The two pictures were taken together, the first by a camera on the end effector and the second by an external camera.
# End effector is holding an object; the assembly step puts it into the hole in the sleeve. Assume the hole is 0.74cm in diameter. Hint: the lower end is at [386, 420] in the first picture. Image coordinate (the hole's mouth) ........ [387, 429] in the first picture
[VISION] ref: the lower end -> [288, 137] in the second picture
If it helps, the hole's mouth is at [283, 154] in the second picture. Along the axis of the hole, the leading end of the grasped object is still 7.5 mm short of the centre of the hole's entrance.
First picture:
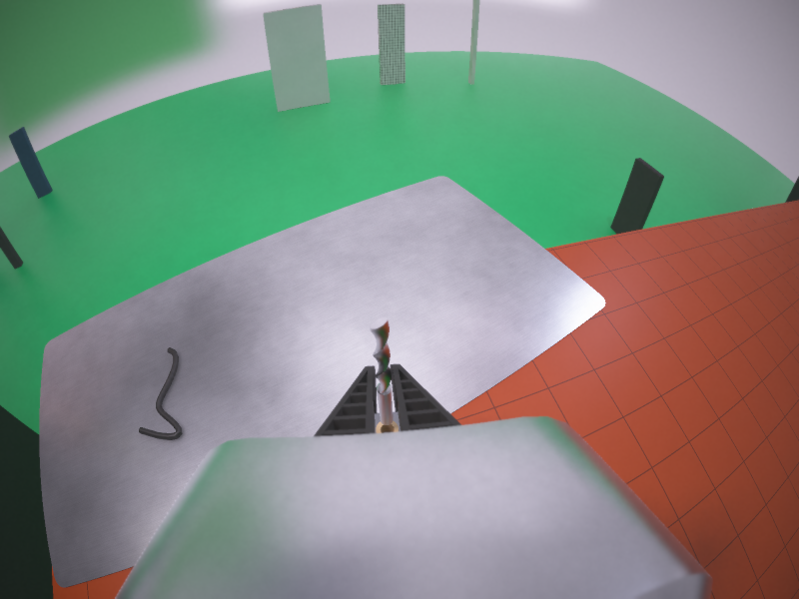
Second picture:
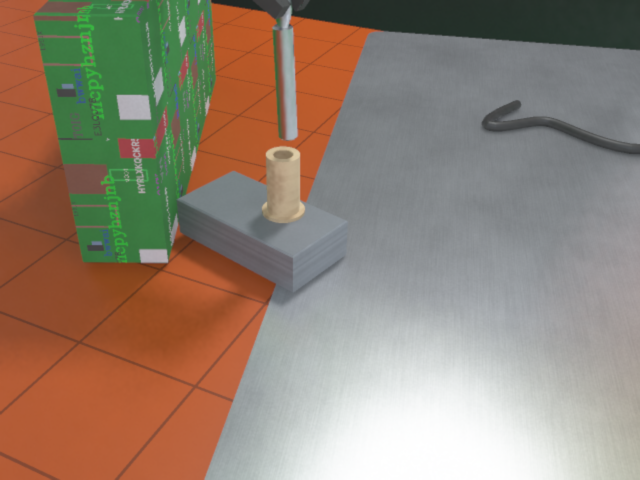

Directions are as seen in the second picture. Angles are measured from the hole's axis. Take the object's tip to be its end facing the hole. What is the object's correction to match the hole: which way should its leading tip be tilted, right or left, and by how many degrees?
Left, 2 degrees

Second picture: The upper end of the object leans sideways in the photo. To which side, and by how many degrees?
Left, 2°

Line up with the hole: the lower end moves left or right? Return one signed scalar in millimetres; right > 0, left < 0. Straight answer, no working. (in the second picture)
-1.9

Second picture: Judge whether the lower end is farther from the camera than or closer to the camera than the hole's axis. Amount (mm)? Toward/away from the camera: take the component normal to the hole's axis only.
closer, 1.6 mm

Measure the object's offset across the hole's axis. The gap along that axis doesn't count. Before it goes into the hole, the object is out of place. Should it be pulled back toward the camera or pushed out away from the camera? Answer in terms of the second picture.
Pushed out
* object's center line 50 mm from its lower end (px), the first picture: [383, 377]
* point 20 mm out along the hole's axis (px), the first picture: [385, 414]
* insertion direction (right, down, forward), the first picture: [0.01, 0.67, 0.74]
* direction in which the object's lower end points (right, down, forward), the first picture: [0.00, 0.64, 0.77]
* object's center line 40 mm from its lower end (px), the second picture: [282, 26]
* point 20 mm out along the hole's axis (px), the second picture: [282, 103]
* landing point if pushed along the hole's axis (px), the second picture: [288, 156]
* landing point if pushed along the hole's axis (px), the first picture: [387, 425]

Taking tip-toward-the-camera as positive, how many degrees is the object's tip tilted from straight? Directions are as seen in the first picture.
-3 degrees

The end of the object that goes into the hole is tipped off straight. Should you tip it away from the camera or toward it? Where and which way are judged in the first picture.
toward
